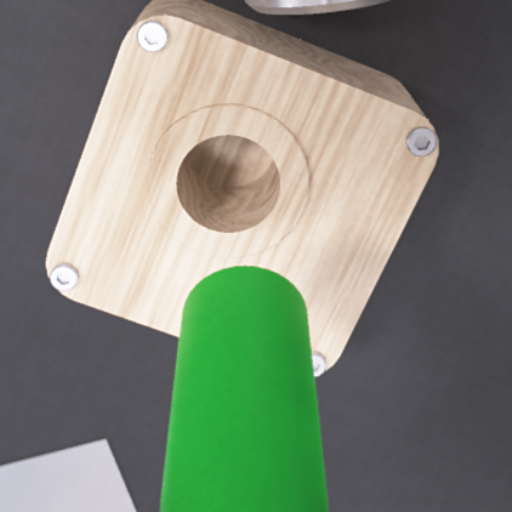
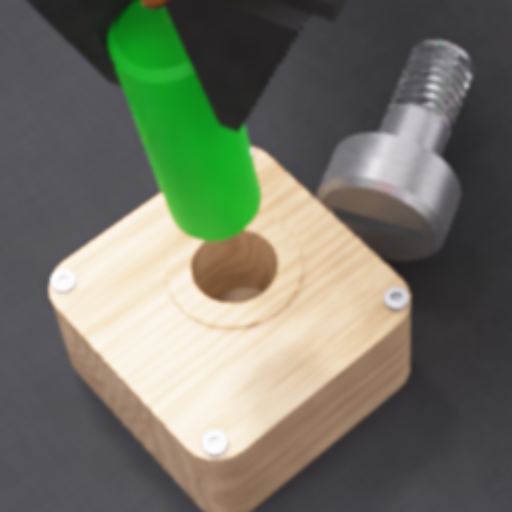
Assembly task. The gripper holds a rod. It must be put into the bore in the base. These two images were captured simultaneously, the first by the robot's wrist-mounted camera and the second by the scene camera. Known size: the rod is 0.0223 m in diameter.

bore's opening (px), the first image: (228, 184)
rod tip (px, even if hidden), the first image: (244, 312)
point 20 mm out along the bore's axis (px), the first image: (226, 219)
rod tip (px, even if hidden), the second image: (215, 202)
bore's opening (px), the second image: (234, 265)
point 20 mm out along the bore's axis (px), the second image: (228, 223)
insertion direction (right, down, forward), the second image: [0.00, 0.61, 0.79]
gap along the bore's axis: 43 mm
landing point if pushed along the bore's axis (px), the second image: (230, 296)
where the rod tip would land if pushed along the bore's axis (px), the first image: (244, 221)

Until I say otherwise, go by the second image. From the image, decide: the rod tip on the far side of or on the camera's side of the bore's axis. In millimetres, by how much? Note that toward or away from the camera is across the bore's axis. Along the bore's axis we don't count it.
9 mm to the camera's side

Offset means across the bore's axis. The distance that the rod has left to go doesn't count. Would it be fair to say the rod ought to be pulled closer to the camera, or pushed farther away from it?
pushed

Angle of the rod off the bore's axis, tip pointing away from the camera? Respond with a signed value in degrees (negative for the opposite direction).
+5

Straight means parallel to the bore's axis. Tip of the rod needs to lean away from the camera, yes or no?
No

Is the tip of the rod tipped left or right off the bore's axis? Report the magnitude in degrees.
4° right

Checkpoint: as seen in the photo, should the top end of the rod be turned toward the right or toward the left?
right
